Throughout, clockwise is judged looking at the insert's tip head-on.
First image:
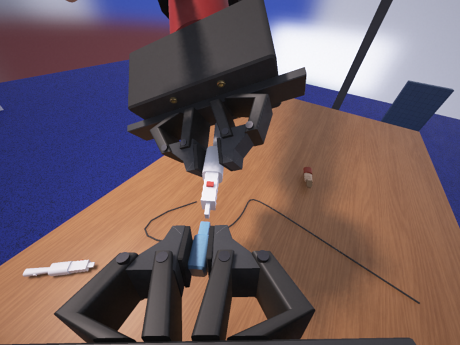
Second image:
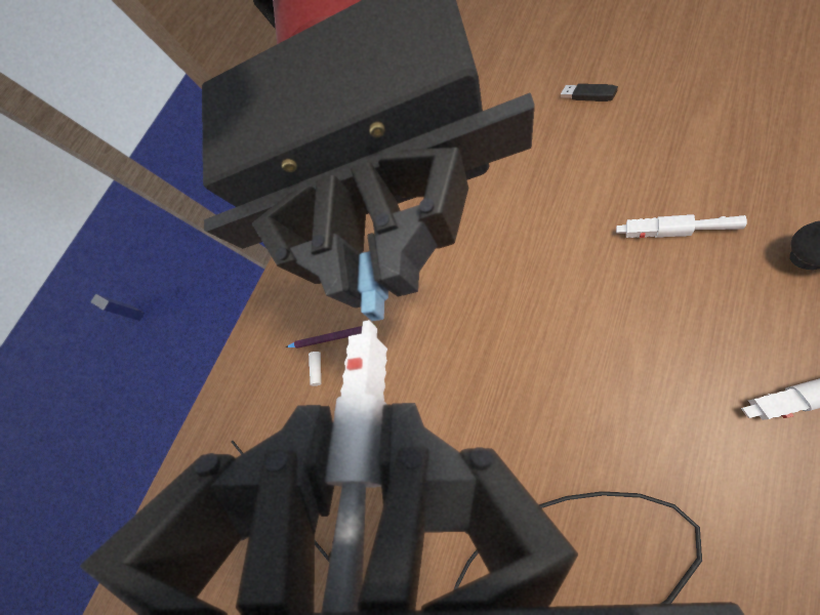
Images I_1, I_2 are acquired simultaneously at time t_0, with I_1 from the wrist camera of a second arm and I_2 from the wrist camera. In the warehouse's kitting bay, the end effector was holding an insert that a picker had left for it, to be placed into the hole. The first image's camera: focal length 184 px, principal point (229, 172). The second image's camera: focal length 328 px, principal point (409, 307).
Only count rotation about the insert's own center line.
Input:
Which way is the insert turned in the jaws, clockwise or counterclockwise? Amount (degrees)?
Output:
Clockwise, 22°
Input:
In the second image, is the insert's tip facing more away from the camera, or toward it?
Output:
Away
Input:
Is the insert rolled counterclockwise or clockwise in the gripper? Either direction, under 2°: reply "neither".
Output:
Clockwise
